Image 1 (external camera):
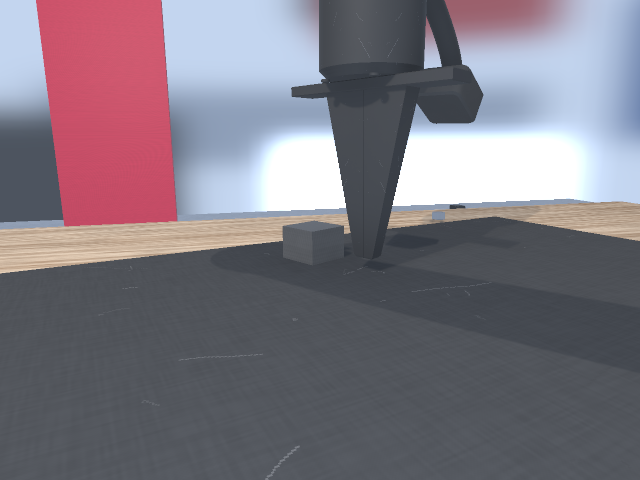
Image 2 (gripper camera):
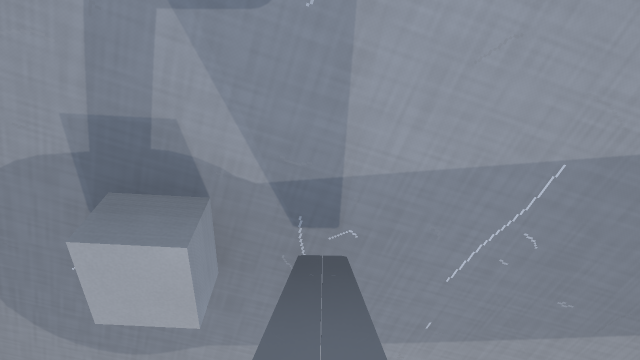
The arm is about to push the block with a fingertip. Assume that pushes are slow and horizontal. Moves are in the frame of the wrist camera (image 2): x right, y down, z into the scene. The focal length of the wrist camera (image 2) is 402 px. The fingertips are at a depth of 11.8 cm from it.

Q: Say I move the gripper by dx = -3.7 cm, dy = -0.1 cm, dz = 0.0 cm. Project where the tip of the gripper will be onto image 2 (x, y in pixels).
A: (196, 259)

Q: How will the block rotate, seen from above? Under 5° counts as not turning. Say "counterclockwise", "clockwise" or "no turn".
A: no turn
